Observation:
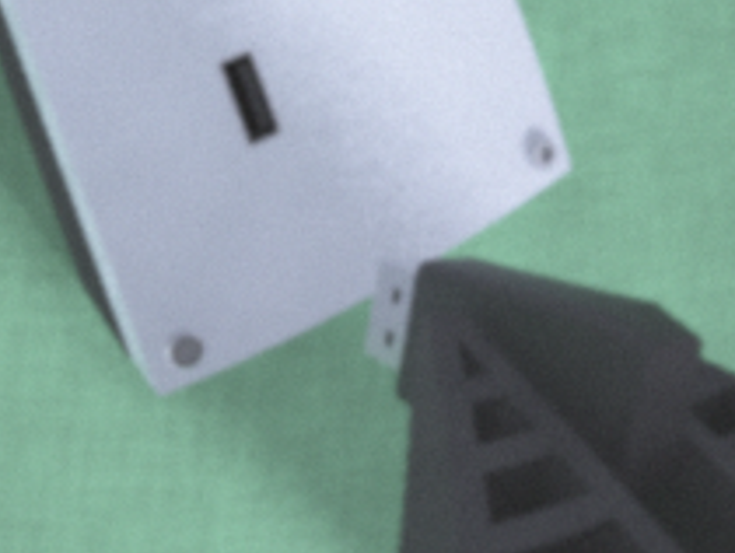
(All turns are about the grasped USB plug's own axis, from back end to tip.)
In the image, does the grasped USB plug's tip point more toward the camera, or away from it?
Away

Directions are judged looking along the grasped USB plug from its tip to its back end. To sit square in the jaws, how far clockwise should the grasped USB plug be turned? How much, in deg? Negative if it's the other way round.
+4
